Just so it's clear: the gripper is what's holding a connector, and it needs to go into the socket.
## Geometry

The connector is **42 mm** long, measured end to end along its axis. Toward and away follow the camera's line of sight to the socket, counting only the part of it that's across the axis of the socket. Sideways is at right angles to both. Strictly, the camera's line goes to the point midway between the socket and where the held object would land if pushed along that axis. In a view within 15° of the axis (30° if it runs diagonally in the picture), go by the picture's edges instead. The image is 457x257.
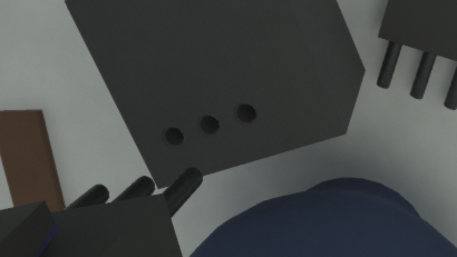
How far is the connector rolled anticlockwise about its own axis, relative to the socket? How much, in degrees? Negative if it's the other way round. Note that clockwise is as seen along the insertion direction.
-6
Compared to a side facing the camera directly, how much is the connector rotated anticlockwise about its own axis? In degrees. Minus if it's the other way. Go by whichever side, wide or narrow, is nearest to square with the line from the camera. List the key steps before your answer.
Across its leading end, its midline runs from [142, 176] to [148, 194]
Square to the camera, that would run from [139, 178] to [152, 192]
So it's rolled about 29° clockwise
=> -29
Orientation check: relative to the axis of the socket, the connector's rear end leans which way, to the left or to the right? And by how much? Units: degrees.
Left, 4 degrees
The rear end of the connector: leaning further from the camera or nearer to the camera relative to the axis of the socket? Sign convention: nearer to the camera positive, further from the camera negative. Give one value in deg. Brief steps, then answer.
If it were straight, the connector would be seen about 46° from end-on
It's seen about 43° from end-on
Its rear end leans 46 - 43 = 3° nearer to the camera, so its leading end points further from the camera
=> 3
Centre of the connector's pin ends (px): [145, 185]
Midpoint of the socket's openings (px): [208, 126]
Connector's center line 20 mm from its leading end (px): [82, 244]
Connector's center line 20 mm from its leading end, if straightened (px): [85, 252]
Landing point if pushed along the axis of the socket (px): [203, 121]
